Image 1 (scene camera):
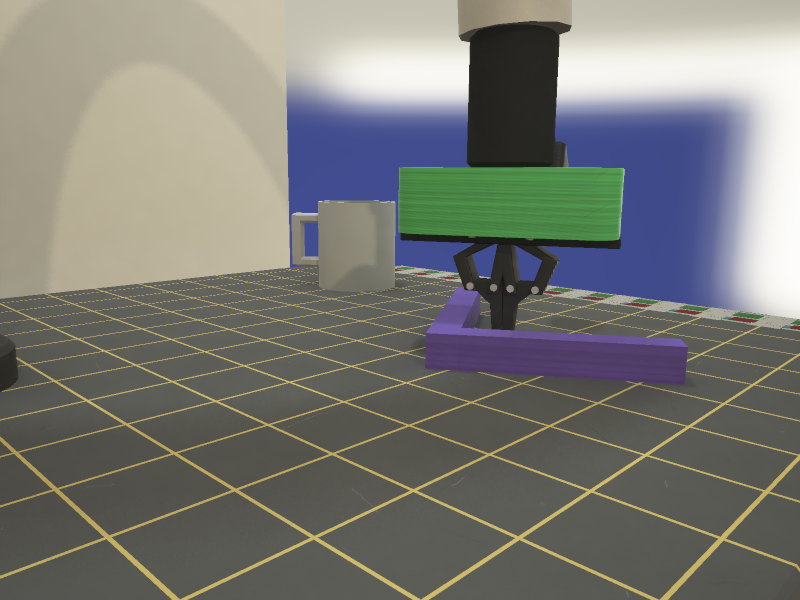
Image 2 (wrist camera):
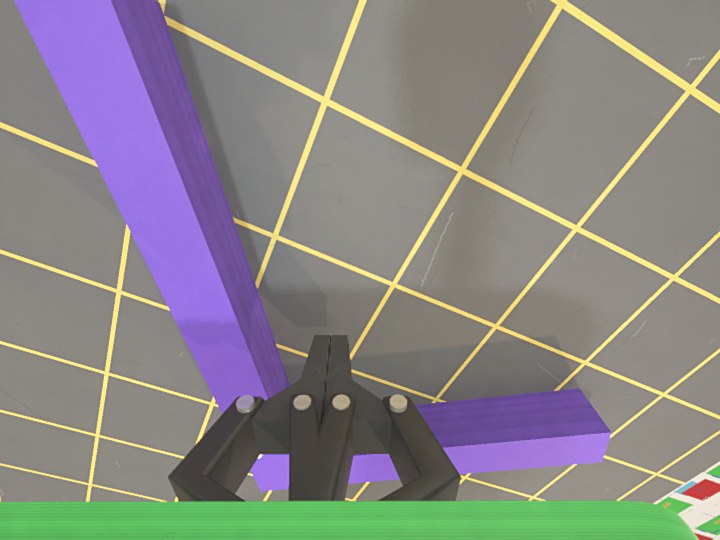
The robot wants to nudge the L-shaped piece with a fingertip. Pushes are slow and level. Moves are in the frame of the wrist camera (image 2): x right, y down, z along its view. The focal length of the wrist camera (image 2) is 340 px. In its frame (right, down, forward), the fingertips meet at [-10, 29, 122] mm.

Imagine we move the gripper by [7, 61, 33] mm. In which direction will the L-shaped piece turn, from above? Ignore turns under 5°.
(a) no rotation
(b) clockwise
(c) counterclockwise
a
